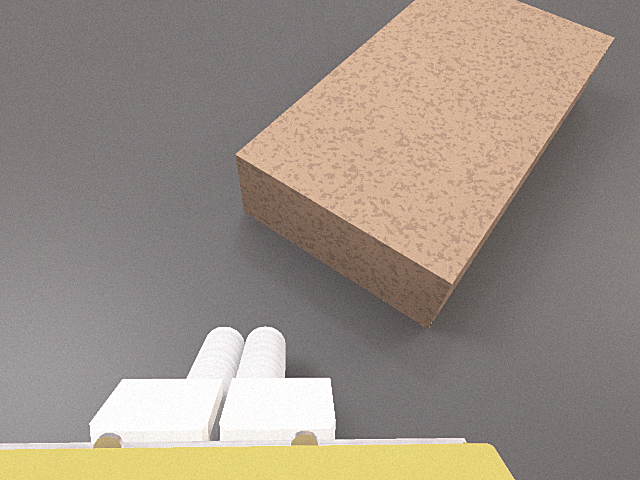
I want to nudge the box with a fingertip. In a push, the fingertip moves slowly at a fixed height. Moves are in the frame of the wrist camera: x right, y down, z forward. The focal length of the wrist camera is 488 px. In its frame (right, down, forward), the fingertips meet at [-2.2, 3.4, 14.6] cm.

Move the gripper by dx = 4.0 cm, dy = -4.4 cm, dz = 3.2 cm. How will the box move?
It slides along with almost no turn.

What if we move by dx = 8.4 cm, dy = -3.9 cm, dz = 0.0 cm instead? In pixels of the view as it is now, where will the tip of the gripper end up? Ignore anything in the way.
[525, 222]
